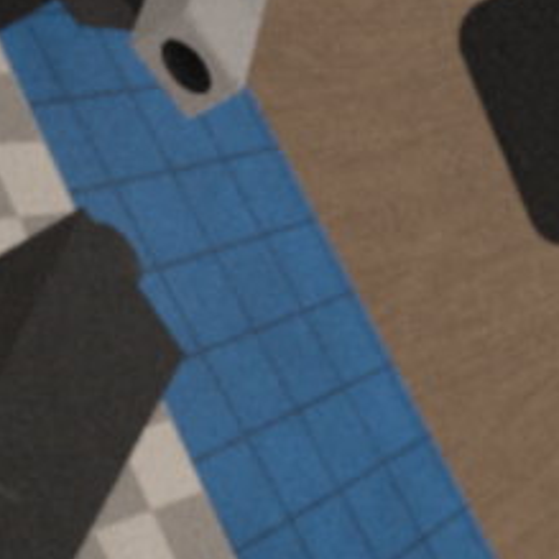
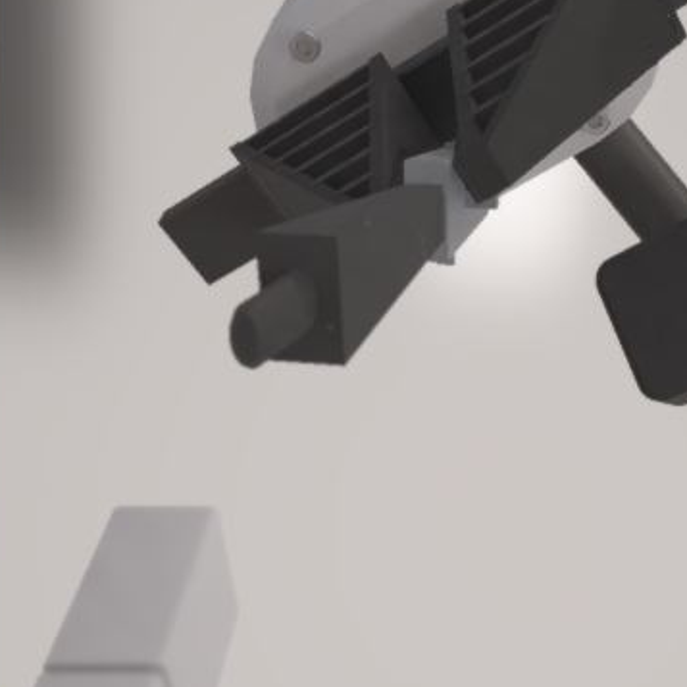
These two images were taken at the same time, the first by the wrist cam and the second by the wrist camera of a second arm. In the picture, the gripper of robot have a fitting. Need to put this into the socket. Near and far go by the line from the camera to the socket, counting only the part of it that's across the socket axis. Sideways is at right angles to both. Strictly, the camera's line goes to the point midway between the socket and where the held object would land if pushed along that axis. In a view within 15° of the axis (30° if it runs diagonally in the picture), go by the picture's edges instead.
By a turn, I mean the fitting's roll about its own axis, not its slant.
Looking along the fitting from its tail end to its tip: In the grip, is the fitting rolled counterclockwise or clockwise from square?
counterclockwise
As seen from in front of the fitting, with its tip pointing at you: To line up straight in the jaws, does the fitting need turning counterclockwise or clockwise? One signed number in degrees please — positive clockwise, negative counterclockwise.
-30
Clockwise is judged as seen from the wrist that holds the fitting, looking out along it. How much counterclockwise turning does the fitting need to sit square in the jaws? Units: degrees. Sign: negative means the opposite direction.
-30
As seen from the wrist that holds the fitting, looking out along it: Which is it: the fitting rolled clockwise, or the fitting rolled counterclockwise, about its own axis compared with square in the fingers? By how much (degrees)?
counterclockwise, 30 degrees
